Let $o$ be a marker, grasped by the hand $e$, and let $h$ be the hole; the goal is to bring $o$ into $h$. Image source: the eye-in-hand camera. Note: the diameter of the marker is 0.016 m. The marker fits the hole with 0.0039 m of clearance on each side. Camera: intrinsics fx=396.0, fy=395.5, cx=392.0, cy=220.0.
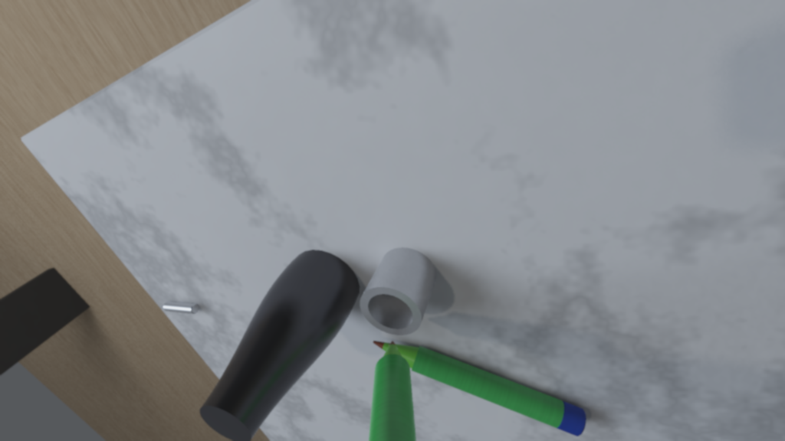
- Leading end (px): (392, 342)
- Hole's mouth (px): (390, 312)
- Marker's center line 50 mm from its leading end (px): (392, 397)
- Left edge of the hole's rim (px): (368, 302)
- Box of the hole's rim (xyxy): [368, 294, 412, 329]
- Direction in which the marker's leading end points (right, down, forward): [0.00, -0.13, 0.99]
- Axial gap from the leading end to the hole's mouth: 2.9 mm
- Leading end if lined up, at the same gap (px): (388, 316)

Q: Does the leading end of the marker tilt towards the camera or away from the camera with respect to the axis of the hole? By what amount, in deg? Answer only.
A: Away, 30.3°

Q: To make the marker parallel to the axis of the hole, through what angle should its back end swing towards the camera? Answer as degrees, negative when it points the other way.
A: -30.3

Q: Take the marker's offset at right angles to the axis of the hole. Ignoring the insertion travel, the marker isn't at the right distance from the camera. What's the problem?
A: It's too far from the camera.

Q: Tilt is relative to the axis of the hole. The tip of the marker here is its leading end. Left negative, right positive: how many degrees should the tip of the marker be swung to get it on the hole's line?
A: 8.9°
